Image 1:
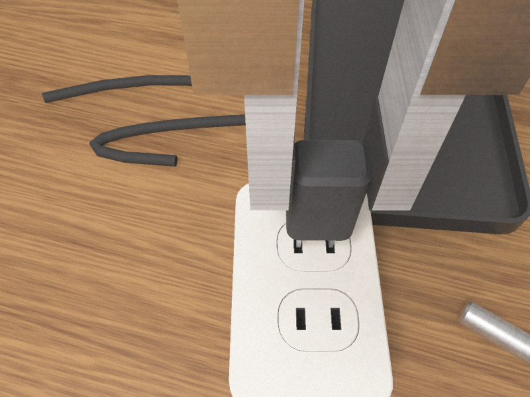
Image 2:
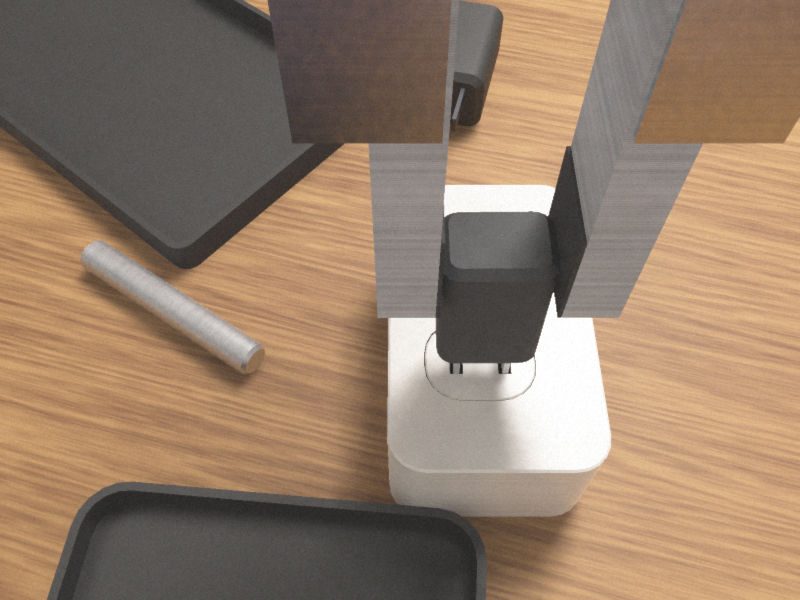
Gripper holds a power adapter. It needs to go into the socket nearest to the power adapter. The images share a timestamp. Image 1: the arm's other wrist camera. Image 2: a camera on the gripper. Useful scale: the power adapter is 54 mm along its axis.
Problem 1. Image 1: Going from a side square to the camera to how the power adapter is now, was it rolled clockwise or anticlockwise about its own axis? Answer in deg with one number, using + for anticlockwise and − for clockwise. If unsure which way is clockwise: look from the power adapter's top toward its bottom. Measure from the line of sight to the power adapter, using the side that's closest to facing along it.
14
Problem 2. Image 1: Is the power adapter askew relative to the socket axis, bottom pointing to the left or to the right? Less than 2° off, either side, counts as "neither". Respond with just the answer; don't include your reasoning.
neither
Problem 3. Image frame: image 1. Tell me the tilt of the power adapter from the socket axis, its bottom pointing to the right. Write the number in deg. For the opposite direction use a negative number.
-1
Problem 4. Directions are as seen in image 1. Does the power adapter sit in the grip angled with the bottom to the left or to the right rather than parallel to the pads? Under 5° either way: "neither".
neither
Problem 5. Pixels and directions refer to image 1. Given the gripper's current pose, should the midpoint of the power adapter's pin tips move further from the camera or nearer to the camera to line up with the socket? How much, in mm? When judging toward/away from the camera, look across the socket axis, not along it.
nearer, 1.3 mm
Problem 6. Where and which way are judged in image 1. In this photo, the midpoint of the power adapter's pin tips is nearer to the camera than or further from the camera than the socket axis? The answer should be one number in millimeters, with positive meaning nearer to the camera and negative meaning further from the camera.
-1.3
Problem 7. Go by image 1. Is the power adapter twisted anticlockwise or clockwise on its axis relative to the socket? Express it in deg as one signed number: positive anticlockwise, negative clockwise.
0
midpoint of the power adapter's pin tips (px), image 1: [314, 240]
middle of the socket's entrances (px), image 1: [313, 243]
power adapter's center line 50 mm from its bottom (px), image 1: [330, 166]
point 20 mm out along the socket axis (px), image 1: [318, 218]
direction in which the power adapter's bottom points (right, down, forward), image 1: [-0.02, 0.53, 0.85]
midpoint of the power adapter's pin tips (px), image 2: [479, 363]
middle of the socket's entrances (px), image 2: [479, 359]
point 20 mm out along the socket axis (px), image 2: [487, 321]
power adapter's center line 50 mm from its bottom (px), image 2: [497, 250]
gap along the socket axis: 0.3 mm
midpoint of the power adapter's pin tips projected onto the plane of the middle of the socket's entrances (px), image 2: [479, 364]
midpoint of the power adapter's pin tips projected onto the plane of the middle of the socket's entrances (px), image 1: [314, 241]
